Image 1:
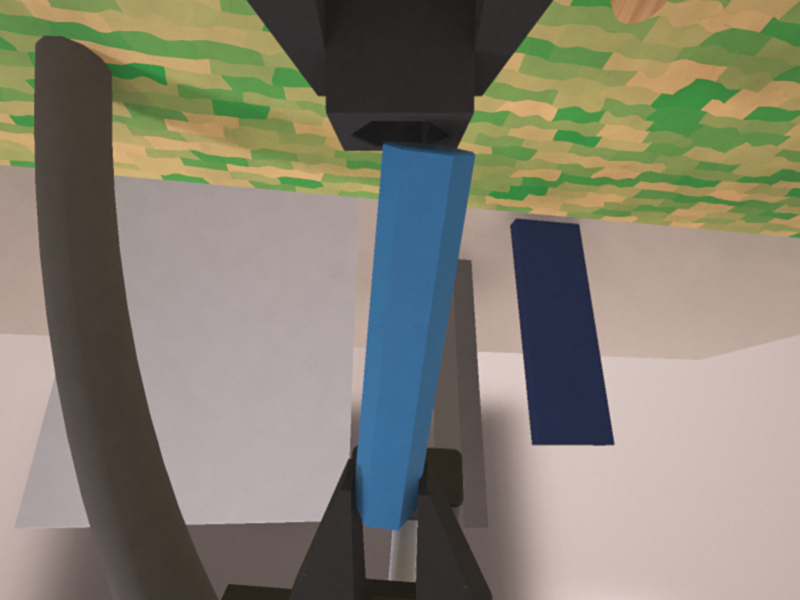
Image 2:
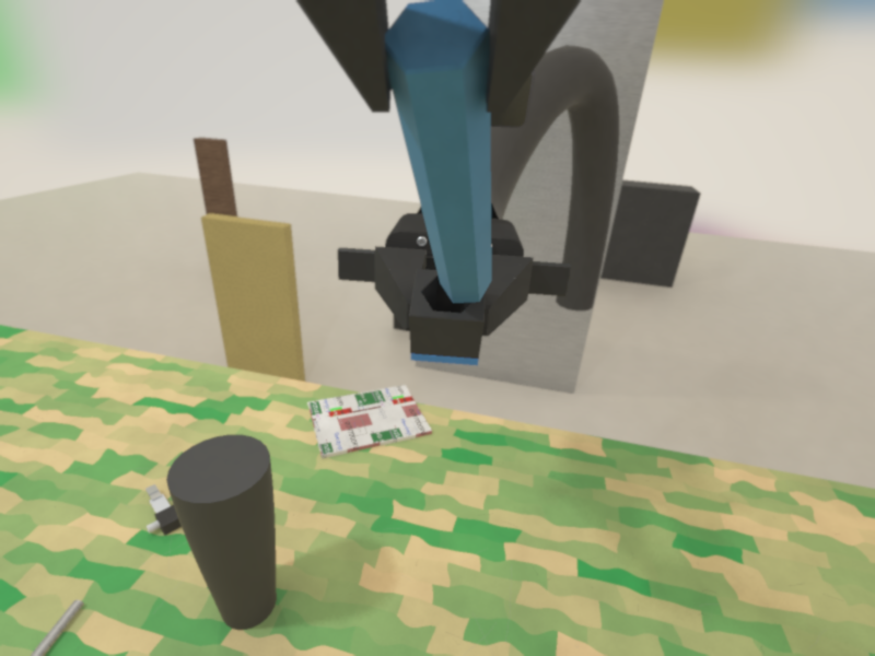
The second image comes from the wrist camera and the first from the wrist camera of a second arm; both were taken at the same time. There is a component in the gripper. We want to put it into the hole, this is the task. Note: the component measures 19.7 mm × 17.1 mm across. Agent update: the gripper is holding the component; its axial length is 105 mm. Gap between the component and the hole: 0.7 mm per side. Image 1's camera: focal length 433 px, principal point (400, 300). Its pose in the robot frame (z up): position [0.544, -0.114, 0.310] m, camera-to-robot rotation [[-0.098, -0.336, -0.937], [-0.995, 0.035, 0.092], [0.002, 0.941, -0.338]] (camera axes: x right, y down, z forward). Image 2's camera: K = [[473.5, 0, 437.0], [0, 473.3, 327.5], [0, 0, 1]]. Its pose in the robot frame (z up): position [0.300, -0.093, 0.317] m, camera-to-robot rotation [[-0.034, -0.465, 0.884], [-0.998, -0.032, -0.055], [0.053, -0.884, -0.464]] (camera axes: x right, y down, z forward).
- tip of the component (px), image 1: (429, 146)
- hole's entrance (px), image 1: (399, 135)
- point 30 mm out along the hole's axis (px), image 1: (399, 273)
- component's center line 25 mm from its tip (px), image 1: (415, 259)
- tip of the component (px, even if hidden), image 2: (465, 282)
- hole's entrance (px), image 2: (448, 293)
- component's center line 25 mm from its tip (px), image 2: (461, 251)
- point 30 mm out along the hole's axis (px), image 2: (452, 233)
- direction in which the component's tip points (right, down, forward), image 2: [0.11, 0.33, 0.94]
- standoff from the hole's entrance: 3.3 mm
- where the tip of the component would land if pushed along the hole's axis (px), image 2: (465, 288)
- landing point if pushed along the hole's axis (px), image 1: (429, 130)
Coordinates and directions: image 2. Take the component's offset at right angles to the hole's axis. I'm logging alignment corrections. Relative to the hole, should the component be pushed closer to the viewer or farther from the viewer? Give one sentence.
It should be pushed closer to the viewer.
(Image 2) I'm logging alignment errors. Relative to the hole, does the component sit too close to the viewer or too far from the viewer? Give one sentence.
It sits too far from the viewer.
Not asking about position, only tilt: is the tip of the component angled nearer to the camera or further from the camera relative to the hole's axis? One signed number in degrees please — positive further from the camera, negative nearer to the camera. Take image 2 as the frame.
20
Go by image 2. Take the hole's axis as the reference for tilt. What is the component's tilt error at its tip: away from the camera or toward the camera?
The tip is off by 20° away from the camera.
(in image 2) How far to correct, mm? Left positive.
6.2 mm
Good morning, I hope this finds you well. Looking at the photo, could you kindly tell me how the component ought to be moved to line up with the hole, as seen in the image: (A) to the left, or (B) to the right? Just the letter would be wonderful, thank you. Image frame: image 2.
A
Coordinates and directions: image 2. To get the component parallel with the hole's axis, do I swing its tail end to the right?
yes
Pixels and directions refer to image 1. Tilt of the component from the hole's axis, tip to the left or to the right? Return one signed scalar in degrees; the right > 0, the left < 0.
7
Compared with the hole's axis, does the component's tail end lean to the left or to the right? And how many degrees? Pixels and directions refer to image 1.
7° left
